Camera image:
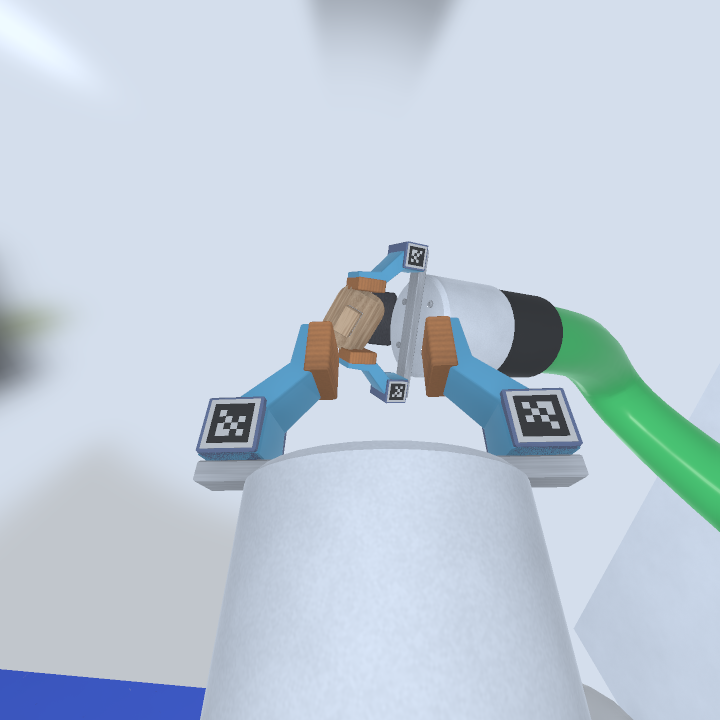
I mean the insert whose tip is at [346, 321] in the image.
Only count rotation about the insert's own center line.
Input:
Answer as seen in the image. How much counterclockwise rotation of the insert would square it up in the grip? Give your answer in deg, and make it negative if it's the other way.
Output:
23.8
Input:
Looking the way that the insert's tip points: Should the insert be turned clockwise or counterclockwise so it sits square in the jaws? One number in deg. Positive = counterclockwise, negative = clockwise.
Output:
-23.8
